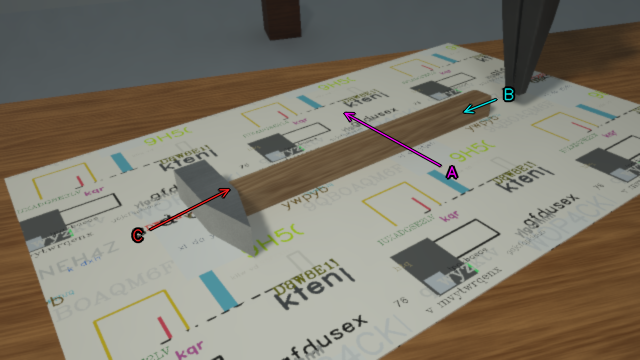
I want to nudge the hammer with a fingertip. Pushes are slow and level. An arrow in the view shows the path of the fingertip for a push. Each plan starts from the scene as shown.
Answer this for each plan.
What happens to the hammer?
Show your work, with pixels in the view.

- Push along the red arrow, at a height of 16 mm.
Center of mass: (241, 191)
Path: (150, 229) to (228, 189)
The line of the push goes through the center of mass.
That leaves almost no lever to turn it.
Answer: It slides along with almost no turn.

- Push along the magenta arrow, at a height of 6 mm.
Center of mass: (241, 191)
Path: (440, 165) to (345, 113)
Looking along the push, its line passes 118 mm right of the center of mass.
Pushing on the right turns it counterclockwise.
Answer: It slides, and turns counterclockwise by about 30° (seen from above).
